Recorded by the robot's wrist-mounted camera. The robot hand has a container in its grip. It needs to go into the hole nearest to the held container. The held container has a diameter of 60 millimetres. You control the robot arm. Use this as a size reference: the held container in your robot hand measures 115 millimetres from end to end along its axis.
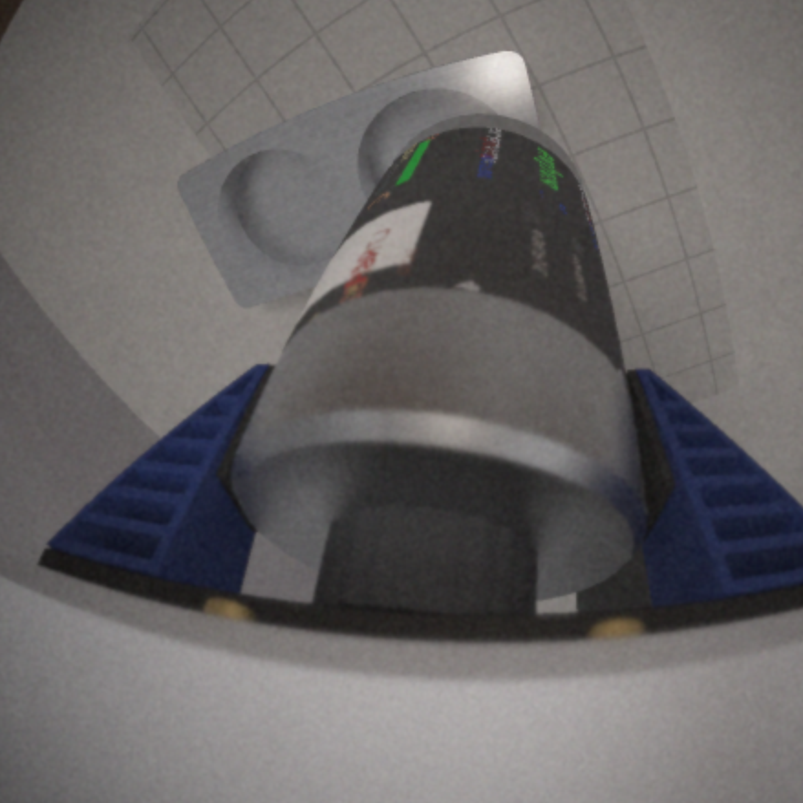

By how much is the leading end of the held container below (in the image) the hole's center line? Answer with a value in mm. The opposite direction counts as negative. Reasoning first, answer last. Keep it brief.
Leading end at [483, 207], hole at [436, 167]
Gap along the axis ≈ 64.9 mm
Pushed straight in, it lands at [490, 163]
Its miss has a component of 3.6 px toward the top of the picture
Scale that way ≈ 2.21 px/mm
Offset = 3.6 / 2.21 = 1.6 mm
Answer: -1.6

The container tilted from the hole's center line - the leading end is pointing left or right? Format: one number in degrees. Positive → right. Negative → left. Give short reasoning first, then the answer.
Leading end at [483, 207]
50 mm back along its center line: [466, 311]
If it were straight, that would be at [473, 281]
The difference has a component of 7.1 px left
At about 4.8 px/mm, that's 7.1 / 4.8 = 1.5 mm
Its tail end leans asin(1.5 / 50) = 2° that way, so its leading end points right
Answer: 2

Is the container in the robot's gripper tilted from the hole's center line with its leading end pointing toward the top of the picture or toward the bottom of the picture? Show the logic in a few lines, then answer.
Leading end at [483, 207]
50 mm back along its center line: [466, 311]
If it were straight, that would be at [473, 281]
The difference has a component of 31.2 px toward the bottom of the picture
At about 4.19 px/mm, that's 31.2 / 4.19 = 7.4 mm
Its tail end leans asin(7.4 / 50) = 9° that way, so its leading end points toward the top of the picture
Answer: up

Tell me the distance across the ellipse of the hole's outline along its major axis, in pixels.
161 px

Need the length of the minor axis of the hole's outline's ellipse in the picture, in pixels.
151 px

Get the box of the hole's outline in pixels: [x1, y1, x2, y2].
[357, 88, 518, 239]

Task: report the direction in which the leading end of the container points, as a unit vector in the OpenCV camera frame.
[0.07, -0.77, 0.63]

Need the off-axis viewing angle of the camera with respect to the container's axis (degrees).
26°

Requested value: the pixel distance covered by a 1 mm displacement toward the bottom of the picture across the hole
2.2

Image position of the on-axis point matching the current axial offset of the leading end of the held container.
[407, 213]
